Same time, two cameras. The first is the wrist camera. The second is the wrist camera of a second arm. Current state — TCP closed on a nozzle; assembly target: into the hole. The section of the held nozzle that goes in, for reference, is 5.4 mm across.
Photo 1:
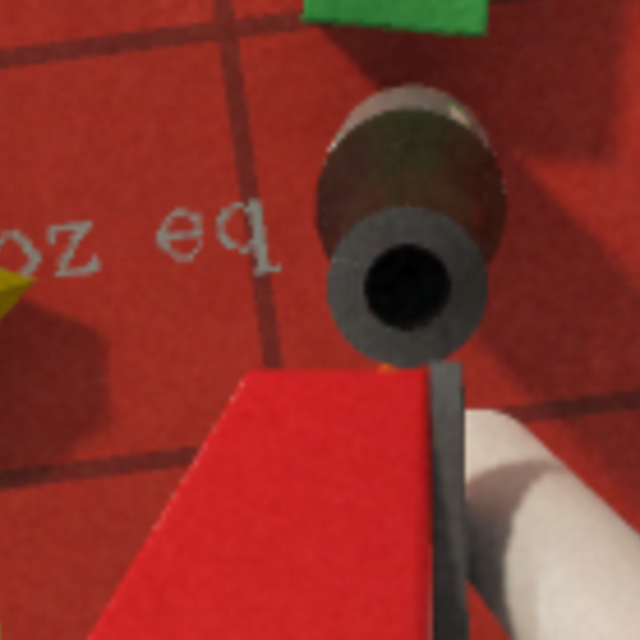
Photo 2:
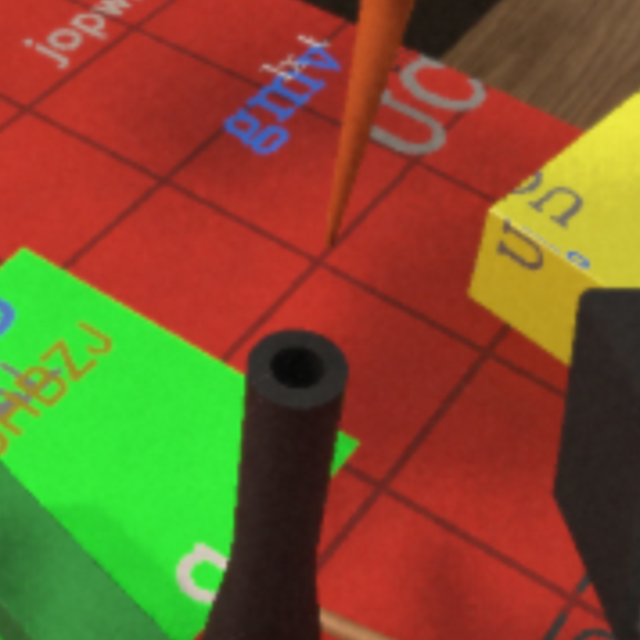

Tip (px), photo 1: (385, 372)
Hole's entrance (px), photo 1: (407, 287)
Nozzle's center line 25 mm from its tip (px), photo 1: (443, 438)
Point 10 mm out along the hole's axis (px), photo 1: (406, 303)
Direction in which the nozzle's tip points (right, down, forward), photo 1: [-0.15, -0.17, 0.97]
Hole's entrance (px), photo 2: (297, 367)
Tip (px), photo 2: (328, 243)
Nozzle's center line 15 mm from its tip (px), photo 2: (358, 122)
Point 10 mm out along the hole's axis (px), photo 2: (304, 308)
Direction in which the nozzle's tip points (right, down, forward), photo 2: [-0.13, 0.72, 0.68]
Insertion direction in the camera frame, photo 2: [-0.02, 0.66, 0.75]
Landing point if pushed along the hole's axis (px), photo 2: (309, 387)
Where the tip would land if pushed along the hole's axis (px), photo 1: (389, 327)
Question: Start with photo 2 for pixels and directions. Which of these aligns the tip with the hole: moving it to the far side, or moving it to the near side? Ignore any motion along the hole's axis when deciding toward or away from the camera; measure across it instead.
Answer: Far side
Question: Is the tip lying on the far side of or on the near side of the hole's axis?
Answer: Near side
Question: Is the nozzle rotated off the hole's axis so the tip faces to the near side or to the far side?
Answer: Near side
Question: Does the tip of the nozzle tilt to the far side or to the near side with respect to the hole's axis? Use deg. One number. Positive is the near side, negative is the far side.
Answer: 6
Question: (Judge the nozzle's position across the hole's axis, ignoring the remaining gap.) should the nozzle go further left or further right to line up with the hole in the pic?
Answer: further left
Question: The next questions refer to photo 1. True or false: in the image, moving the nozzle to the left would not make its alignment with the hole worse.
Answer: False
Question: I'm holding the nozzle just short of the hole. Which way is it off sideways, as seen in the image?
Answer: Left.
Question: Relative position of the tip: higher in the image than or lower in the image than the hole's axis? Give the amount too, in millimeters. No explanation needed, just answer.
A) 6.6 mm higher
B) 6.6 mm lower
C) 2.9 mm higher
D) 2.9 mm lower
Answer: D
